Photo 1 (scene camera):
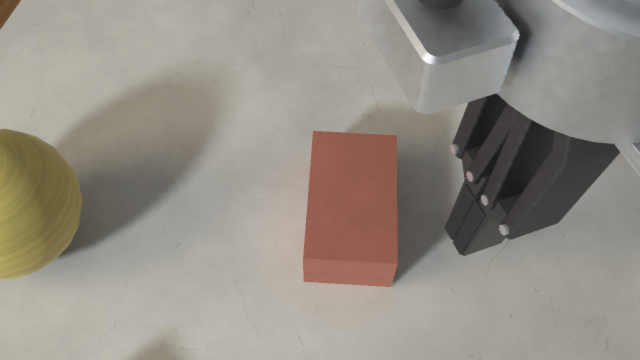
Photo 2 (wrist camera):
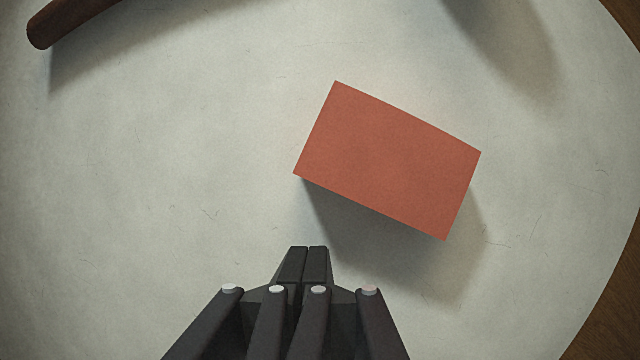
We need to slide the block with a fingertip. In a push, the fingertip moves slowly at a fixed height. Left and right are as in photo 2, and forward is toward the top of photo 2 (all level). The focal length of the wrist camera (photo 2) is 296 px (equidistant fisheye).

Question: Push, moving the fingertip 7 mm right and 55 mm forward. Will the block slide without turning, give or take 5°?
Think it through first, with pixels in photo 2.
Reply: The push goes from [309, 270] to [325, 151].
In photo 2, it goes mostly up.
The center of mass is at [387, 162].
The push's line passes left of the center of mass.
Pushing up, left of the center of mass, turns it clockwise.
Answer: No

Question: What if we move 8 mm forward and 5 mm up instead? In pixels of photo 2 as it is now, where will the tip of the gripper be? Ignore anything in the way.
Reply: [308, 256]

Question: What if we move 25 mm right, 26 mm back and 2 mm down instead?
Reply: [360, 317]

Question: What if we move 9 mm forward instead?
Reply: [309, 252]
